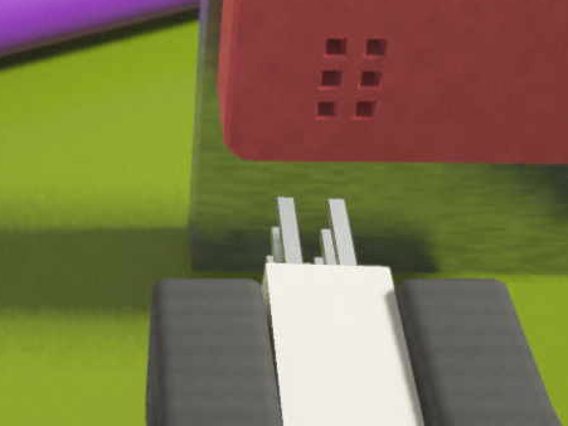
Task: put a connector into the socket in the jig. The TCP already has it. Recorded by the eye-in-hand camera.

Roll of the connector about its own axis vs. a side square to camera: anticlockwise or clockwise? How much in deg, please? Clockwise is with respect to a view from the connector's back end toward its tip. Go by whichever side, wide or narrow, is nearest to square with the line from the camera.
12° clockwise
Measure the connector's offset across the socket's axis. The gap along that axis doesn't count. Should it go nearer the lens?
No
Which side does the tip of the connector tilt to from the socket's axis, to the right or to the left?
right
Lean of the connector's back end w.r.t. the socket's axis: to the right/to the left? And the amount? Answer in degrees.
4° left
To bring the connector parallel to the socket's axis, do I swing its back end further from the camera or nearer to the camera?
nearer
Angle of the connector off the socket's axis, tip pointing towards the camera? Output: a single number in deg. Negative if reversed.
+7
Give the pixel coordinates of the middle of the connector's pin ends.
(303, 232)
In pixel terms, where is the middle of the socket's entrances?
(351, 80)
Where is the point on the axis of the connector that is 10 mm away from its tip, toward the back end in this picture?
(316, 322)
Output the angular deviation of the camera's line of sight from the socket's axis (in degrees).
40
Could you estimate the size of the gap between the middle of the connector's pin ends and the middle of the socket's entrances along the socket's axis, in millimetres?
26.9
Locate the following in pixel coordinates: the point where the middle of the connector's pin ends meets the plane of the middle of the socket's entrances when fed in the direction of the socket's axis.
(268, 72)
